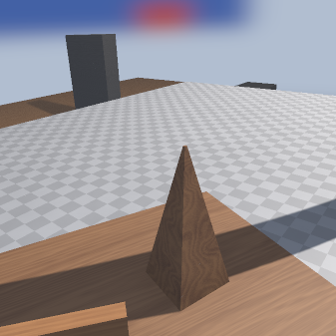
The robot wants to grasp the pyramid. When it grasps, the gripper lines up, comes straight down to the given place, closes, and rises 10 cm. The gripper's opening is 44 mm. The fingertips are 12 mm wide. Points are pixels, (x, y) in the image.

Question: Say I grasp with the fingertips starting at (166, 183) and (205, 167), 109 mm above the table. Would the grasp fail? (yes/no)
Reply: no
